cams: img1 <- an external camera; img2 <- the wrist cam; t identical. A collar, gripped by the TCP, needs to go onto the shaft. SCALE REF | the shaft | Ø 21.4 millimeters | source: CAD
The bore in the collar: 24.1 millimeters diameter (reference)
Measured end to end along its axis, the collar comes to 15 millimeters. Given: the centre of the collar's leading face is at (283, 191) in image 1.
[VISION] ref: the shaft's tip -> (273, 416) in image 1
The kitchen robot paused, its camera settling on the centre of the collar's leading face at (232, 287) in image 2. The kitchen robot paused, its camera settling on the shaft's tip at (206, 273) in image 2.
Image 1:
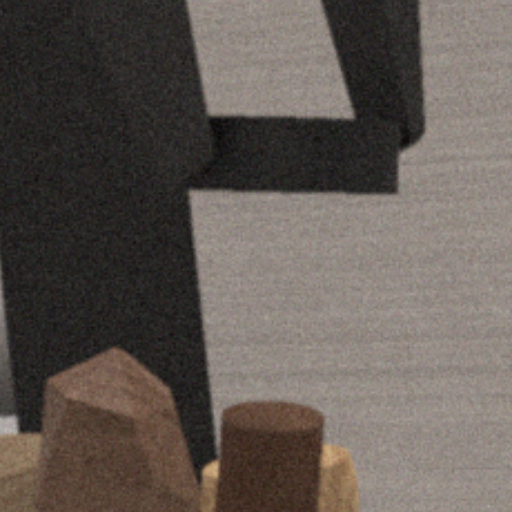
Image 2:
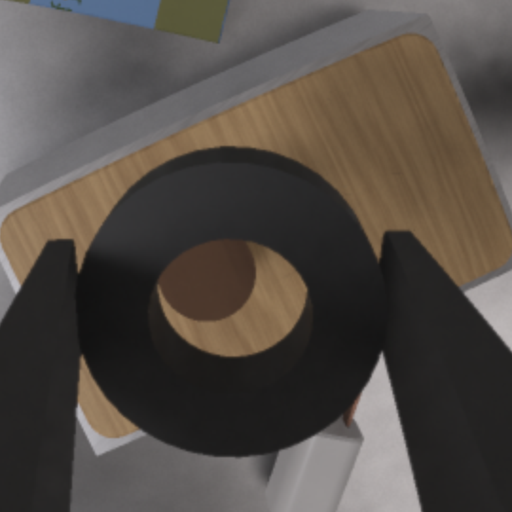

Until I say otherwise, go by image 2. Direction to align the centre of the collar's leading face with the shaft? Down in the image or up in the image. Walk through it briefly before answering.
Leading end at (232, 287), shaft at (206, 273)
Gap along the axis ≈ 48.7 mm
Pushed straight on, it lands at (223, 256)
Its miss has a component of 16.7 px up in the image
Scale that way ≈ 4.6 px/mm
Offset = 16.7 / 4.6 = 3.6 mm
So: Down

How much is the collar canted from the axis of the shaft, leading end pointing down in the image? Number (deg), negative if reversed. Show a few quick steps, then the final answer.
Leading end at (232, 287)
10 mm back along its center line: (231, 308)
If it were straight, that would be at (235, 296)
The difference has a component of 11.9 px down in the image
At about 6.57 px/mm, that's 11.9 / 6.57 = 1.8 mm
Its back end leans asin(1.8 / 10) = 10° that way, so its leading end points up in the image
So: -10

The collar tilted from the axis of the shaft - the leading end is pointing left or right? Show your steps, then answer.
Leading end at (232, 287)
10 mm back along its center line: (231, 308)
If it were straight, that would be at (235, 296)
The difference has a component of 4.1 px left
At about 6.64 px/mm, that's 4.1 / 6.64 = 0.6 mm
Its back end leans asin(0.6 / 10) = 3° that way, so its leading end points right
So: Right

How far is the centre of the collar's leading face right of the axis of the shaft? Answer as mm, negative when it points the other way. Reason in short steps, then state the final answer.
Leading end at (232, 287), shaft at (206, 273)
Gap along the axis ≈ 48.7 mm
Pushed straight on, it lands at (223, 256)
Its miss has a component of 16.4 px right
Scale that way ≈ 4.63 px/mm
Offset = 16.4 / 4.63 = 3.5 mm
So: 3.5
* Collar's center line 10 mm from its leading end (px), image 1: (285, 142)
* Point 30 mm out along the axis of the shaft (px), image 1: (283, 276)
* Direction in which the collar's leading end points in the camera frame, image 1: [-0.02, 1.00, -0.02]
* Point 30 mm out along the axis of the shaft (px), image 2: (208, 293)
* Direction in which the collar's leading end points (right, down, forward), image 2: [0.08, -0.37, 0.93]
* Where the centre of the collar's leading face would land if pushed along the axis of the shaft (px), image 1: (267, 423)

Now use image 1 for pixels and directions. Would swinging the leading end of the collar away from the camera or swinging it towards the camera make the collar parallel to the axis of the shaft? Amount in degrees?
11° away

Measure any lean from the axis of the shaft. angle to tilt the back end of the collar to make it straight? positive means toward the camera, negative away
+11°

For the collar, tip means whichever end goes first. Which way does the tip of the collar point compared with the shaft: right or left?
Right

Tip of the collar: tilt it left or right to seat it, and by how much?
Left by 3°
